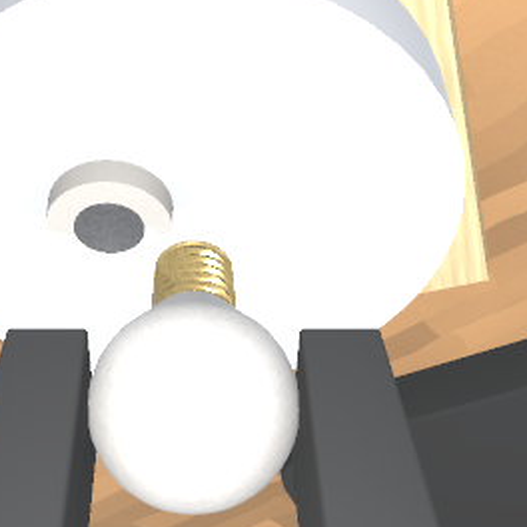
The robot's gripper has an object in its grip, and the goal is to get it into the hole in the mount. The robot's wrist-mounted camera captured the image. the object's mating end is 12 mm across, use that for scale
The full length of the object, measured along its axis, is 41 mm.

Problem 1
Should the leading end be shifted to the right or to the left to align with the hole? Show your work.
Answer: Leading end at (193, 270), hole at (109, 228)
Gap along the axis ≈ 25.5 mm
Pushed straight in, it lands at (193, 155)
Its miss has a component of 81.1 px to the right
Scale that way ≈ 5.88 px/mm
Offset = 81.1 / 5.88 = 13.8 mm
Final answer: Left
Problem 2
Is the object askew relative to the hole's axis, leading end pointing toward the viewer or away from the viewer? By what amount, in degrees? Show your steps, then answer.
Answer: If it were straight, the object would be seen about 48° from end-on
It's seen about 38° from end-on
Its back end leans 48 - 38 = 10° toward the viewer, so its leading end points away from the viewer
Final answer: Away, 10°
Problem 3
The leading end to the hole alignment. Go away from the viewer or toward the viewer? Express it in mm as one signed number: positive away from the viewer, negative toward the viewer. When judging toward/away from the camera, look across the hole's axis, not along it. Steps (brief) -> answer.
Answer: Leading end at (193, 270), hole at (109, 228)
Gap along the axis ≈ 25.5 mm
Pushed straight in, it lands at (193, 155)
Its miss has a component of 77.3 px toward the viewer
Scale that way ≈ 4.3 px/mm
Offset = 77.3 / 4.3 = 18.0 mm
Final answer: 18.0
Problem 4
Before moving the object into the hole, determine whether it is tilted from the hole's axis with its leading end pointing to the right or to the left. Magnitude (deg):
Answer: Right, 1°
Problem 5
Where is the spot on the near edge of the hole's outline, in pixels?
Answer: (109, 203)
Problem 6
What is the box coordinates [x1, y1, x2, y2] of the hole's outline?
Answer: [73, 203, 144, 253]
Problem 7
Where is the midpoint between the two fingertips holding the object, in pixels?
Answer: (193, 388)
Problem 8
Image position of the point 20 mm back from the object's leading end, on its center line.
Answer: (193, 365)
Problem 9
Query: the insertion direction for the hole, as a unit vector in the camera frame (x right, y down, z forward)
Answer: [0.00, -0.76, 0.65]
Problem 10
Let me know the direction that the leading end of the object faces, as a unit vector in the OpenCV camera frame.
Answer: [0.00, -0.65, 0.76]
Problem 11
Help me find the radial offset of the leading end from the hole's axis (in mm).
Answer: 22.7 mm
